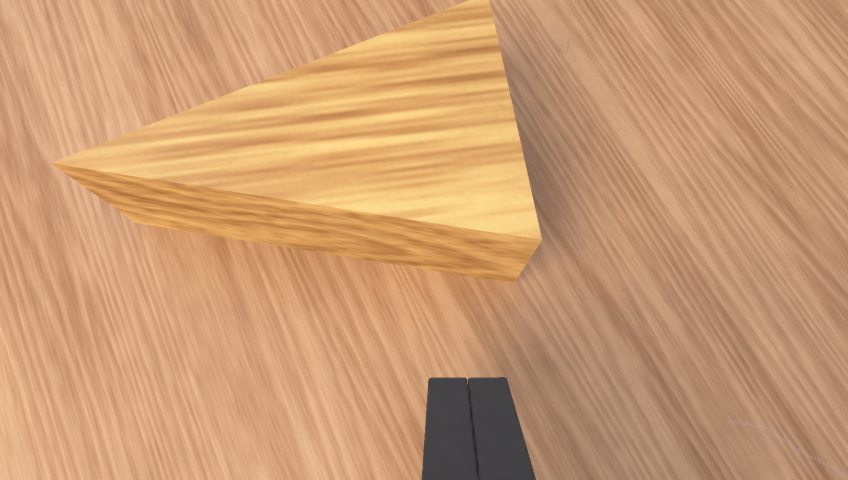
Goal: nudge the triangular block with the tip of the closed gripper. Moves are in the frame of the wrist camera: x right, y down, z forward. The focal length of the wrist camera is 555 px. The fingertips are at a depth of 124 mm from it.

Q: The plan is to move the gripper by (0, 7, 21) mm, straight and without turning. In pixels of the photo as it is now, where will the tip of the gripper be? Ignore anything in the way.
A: (459, 409)

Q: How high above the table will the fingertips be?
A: 11 mm

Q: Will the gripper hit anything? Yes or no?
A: No
